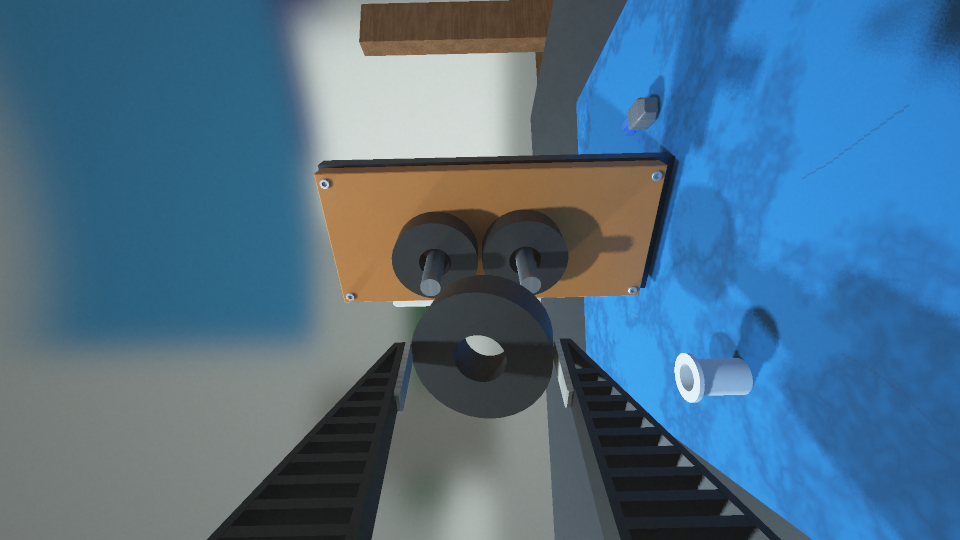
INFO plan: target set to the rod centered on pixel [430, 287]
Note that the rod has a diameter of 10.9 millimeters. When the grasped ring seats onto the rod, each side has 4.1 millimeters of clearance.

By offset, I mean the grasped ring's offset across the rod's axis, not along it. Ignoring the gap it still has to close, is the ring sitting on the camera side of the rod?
Yes

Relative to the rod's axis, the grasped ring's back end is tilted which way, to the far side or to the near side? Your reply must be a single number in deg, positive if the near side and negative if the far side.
10

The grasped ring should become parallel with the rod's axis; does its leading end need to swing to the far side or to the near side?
Near side

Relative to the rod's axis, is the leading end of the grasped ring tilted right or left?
Right

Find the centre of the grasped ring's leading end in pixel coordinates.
(487, 334)

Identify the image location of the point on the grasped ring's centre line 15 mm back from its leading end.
(481, 354)

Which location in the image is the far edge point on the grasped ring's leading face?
(479, 387)

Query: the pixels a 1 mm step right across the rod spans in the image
1.9

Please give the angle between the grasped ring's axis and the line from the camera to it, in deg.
30°

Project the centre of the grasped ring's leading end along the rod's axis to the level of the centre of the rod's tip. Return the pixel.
(485, 267)

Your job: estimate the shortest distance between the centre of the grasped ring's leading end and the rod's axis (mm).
31.7 mm
